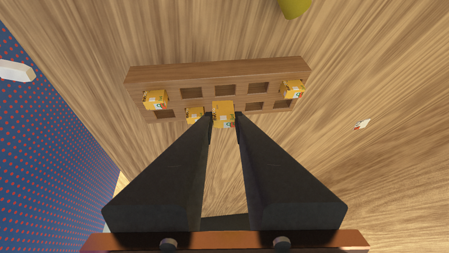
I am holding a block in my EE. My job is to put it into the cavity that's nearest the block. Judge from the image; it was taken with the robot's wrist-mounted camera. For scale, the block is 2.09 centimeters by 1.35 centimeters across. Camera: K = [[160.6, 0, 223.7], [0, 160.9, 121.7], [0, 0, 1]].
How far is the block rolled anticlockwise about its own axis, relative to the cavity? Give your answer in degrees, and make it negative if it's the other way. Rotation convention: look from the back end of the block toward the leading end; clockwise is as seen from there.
0
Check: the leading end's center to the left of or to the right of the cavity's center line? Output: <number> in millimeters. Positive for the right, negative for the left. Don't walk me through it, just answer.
-5.6
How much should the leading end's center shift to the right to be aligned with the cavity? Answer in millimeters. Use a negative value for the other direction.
5.6
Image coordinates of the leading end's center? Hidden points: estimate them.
(222, 104)
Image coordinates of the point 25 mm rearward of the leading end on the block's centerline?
(224, 123)
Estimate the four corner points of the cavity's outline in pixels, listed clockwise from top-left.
(214, 86), (235, 84), (234, 95), (215, 97)
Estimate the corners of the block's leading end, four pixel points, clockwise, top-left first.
(212, 101), (232, 100), (231, 108), (213, 109)
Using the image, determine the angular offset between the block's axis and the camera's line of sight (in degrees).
45°
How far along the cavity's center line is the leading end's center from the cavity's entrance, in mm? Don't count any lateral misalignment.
22.0 mm
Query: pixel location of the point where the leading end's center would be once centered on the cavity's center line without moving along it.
(227, 104)
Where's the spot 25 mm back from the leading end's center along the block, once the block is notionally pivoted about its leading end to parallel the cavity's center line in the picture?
(225, 123)
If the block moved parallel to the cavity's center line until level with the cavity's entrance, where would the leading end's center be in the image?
(220, 91)
